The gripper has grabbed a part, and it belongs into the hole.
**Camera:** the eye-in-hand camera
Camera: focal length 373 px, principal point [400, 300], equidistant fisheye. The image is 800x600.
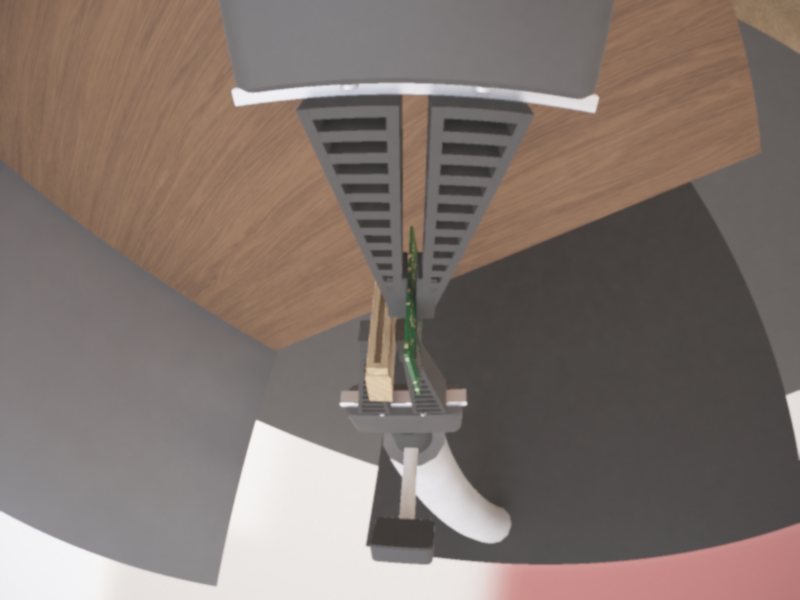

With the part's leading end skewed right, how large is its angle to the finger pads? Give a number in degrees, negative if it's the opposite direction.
+9

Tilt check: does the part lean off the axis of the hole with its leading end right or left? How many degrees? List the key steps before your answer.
Leading end at [420, 328]
30 mm back along its center line: [411, 291]
If it were straight, that would be at [422, 291]
The difference has a component of 10.8 px left
At about 2.2 px/mm, that's 10.8 / 2.2 = 4.9 mm
Its tail end leans asin(4.9 / 30) = 9° that way, so its leading end points right
Final answer: Right, 9°

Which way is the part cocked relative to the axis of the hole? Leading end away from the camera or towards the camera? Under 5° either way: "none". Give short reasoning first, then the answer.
Leading end at [420, 328]
30 mm back along its center line: [411, 291]
If it were straight, that would be at [422, 291]
The difference has a component of 0.3 px away from the camera
At about 1.68 px/mm, that's 0.3 / 1.68 = 0.2 mm
Its tail end leans asin(0.2 / 30) = 0° that way
Final answer: none

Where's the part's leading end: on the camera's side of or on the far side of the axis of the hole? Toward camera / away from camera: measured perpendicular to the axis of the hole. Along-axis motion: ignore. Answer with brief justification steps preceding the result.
Leading end at [420, 328], hole at [382, 301]
Gap along the axis ≈ 0.4 mm
Pushed straight in, it lands at [420, 328]
Its miss has a component of 27.9 px towards the camera
Scale that way ≈ 1.51 px/mm
Offset = 27.9 / 1.51 = 18.5 mm
Final answer: Camera's side

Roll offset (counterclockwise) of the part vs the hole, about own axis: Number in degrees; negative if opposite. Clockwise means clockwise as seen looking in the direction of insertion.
-1

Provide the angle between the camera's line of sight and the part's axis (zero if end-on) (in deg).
35°

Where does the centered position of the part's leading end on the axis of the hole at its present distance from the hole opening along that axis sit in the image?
[382, 300]

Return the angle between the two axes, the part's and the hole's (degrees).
9°
